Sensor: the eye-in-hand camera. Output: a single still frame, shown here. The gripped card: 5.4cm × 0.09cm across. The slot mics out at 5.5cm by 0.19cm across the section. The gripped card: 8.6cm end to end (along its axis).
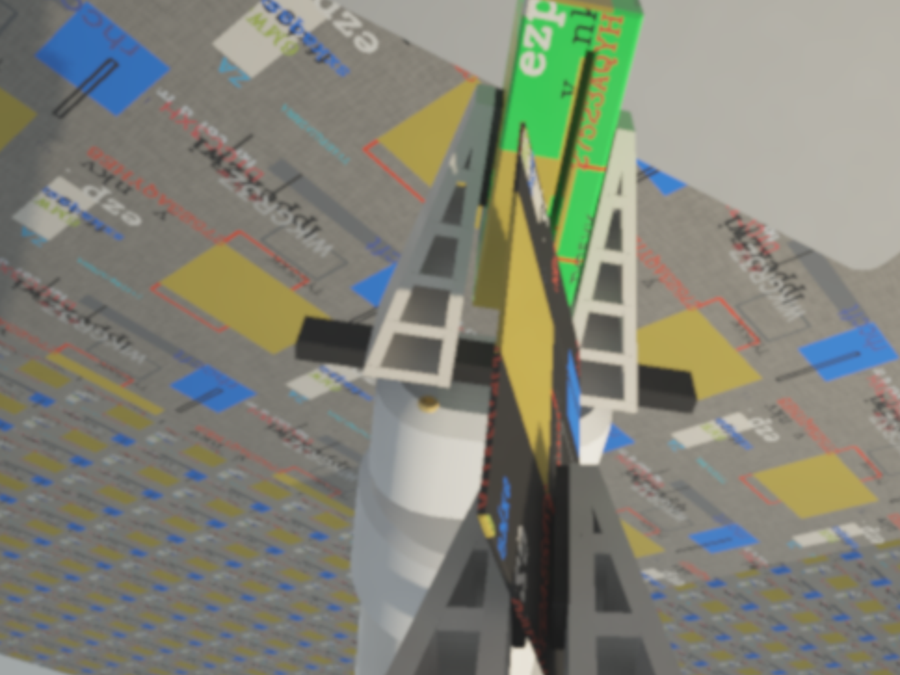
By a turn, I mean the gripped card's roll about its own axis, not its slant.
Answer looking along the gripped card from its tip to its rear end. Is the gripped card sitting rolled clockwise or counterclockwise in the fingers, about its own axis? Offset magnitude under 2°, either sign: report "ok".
clockwise
